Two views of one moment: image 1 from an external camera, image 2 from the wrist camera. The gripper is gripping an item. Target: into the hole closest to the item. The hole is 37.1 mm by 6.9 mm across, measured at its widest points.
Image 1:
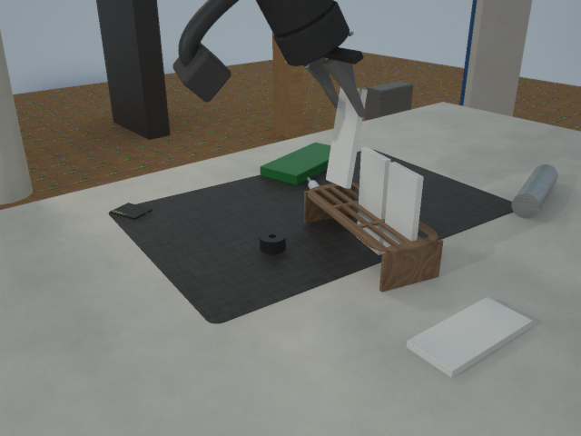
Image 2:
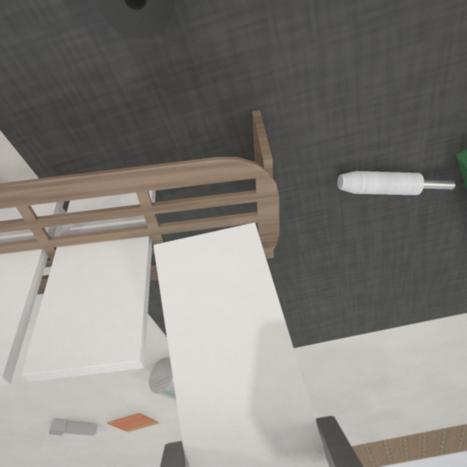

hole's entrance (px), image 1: (336, 195)
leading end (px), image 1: (337, 184)
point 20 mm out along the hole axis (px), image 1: (337, 174)
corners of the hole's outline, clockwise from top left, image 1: (323, 188), (330, 187), (350, 202), (343, 203)
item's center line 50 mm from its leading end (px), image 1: (347, 126)
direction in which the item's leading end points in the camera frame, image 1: [-0.14, 0.96, 0.23]
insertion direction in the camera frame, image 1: [0.00, 0.91, 0.42]
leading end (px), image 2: (205, 237)
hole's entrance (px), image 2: (207, 214)
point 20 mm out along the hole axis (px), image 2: (209, 256)
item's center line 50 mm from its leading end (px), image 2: (238, 384)
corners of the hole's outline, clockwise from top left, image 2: (154, 214), (257, 201), (257, 215), (158, 227)
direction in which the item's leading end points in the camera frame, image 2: [-0.23, -0.83, 0.50]
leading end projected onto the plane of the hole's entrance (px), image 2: (204, 215)
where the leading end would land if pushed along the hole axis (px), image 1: (337, 195)
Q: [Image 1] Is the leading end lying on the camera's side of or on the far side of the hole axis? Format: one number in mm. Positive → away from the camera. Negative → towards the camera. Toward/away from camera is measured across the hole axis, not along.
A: -1
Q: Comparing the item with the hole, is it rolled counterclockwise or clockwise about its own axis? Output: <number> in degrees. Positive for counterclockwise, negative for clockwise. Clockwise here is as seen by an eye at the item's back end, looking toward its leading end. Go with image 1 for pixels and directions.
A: 0
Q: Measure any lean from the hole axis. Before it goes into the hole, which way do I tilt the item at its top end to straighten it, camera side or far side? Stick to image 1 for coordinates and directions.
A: Camera side
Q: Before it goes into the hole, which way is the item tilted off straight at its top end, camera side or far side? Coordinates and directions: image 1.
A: Far side
